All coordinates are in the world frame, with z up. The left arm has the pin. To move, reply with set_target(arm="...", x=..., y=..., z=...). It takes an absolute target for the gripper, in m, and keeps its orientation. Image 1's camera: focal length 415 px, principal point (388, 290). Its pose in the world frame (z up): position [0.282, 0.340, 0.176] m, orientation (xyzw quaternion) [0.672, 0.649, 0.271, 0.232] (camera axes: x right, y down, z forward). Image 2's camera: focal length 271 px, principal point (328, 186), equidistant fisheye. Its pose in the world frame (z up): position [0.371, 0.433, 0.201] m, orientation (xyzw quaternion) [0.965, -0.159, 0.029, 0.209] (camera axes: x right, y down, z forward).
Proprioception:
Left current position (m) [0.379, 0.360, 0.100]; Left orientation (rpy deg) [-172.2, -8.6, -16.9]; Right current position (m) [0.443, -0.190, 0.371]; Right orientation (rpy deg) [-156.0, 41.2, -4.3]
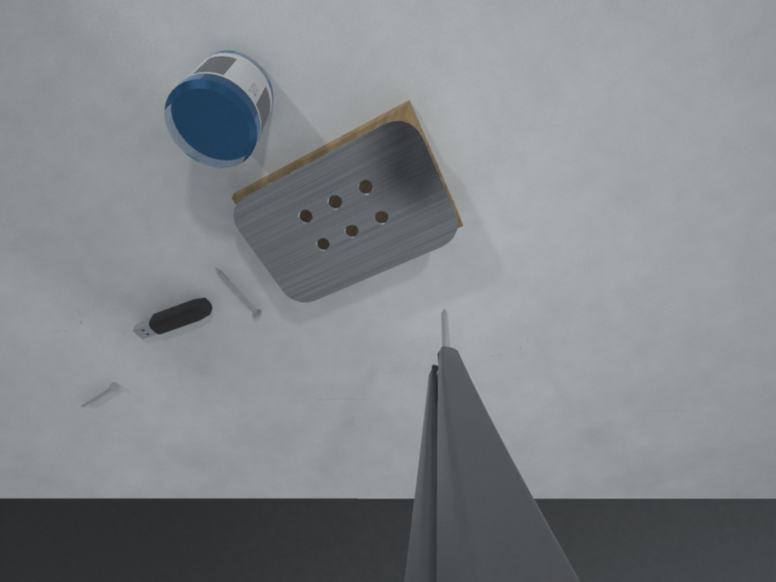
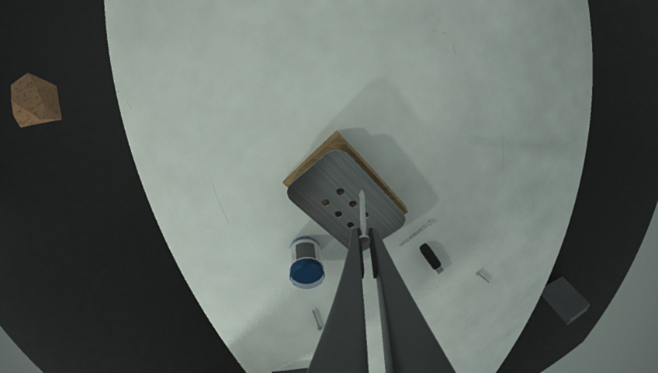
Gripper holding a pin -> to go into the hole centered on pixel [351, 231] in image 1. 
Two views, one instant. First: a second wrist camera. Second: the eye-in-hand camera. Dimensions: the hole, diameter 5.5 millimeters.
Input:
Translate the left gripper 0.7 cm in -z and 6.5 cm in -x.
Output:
set_target(arm="left", x=0.314, y=0.360, z=0.093)
